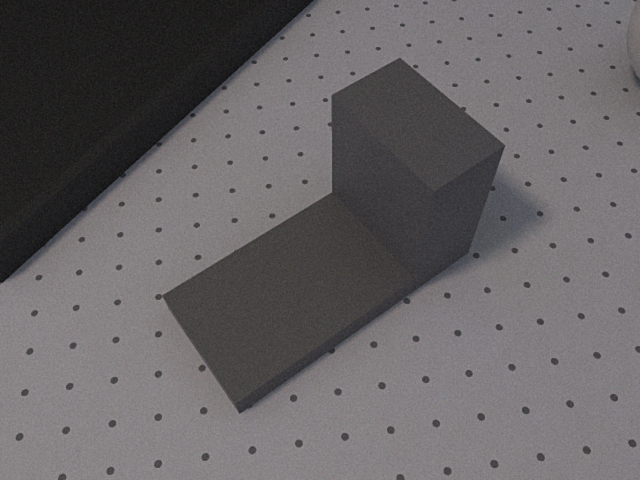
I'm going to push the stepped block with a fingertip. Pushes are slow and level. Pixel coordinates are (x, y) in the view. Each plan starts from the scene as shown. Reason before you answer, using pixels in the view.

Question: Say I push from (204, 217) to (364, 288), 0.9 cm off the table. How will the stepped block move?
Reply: Center of mass: (369, 216)
Looking along the push, its line passes 2.3 cm right of the center of mass.
Pushing on the right turns it counterclockwise.
Answer: It slides, and turns counterclockwise by about 35° (seen from above).

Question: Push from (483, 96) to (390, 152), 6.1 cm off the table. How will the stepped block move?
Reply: Center of mass: (369, 216)
The line of the push goes through the center of mass.
That leaves almost no lever to turn it.
Answer: It slides along with almost no turn.

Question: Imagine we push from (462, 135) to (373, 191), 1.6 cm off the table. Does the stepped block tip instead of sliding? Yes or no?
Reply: Center of mass: (369, 216)
The push is 1.6 cm up, and the edge of the base is 8.9 cm past the center of mass.
Tipping takes table friction over about 5.6, and most tables have less.
Answer: No

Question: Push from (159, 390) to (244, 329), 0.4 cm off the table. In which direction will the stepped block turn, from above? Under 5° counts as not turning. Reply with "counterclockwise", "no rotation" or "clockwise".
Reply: Center of mass: (369, 216)
Looking along the push, its line passes 0.2 cm left of the center of mass.
That leaves almost no lever to turn it.
Answer: no rotation
